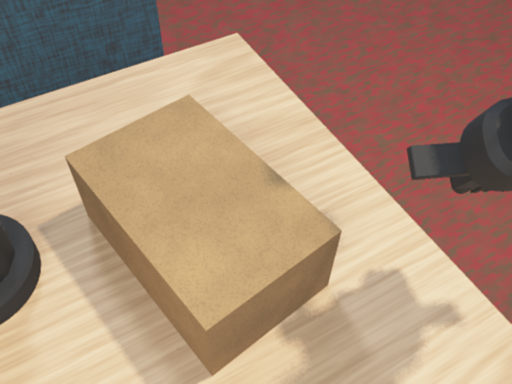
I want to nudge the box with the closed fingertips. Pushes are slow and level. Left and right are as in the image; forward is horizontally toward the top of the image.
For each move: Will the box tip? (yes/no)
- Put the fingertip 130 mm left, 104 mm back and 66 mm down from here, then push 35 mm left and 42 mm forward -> no
